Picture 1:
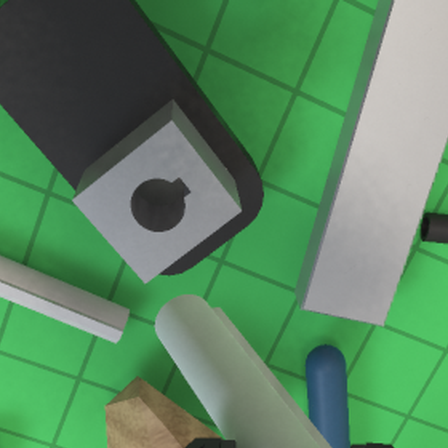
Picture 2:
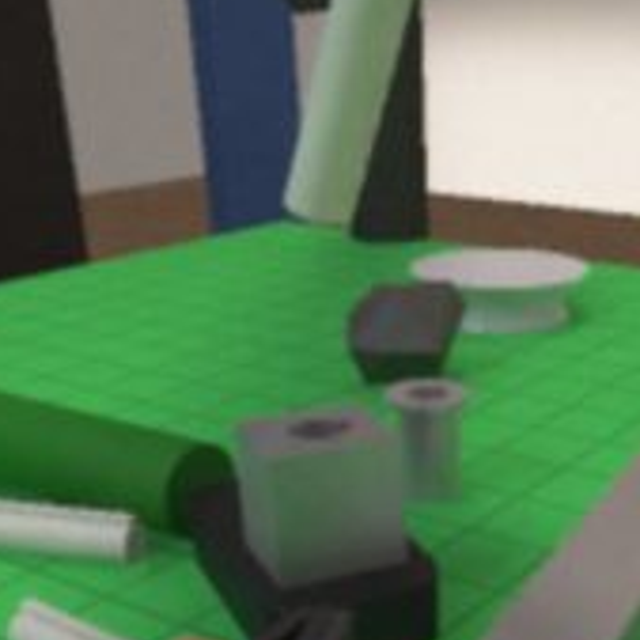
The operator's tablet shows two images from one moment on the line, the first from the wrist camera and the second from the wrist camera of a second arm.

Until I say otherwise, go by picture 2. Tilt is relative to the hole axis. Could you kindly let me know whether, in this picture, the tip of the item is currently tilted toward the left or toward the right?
The tip is tilted toward the left.
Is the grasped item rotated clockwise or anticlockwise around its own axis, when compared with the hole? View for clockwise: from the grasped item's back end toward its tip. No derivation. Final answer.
Clockwise
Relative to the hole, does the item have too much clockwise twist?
Yes.
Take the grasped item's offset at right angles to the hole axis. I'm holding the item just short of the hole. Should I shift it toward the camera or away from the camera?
I should shift it away from the camera.
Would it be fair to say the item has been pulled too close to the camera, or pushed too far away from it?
pulled
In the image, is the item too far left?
No
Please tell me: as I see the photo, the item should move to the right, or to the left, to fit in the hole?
To the left
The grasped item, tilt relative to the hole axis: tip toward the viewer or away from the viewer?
Away
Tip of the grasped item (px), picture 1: (183, 320)
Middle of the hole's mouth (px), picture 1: (158, 205)
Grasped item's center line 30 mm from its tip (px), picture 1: (260, 428)
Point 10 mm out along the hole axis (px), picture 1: (156, 219)
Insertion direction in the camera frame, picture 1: [-0.10, -0.46, 0.88]
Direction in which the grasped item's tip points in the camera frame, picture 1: [-0.44, -0.56, 0.70]
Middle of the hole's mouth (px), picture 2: (316, 429)
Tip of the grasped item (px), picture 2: (313, 208)
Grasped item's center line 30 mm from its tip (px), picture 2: (357, 36)
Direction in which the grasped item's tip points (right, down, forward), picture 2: [-0.33, 0.74, 0.59]
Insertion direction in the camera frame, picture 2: [-0.01, 0.90, 0.43]
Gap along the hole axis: 43.5 mm
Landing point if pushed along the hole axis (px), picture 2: (329, 444)
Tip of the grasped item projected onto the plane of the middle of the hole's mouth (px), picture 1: (182, 239)
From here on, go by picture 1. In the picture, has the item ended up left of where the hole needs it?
No
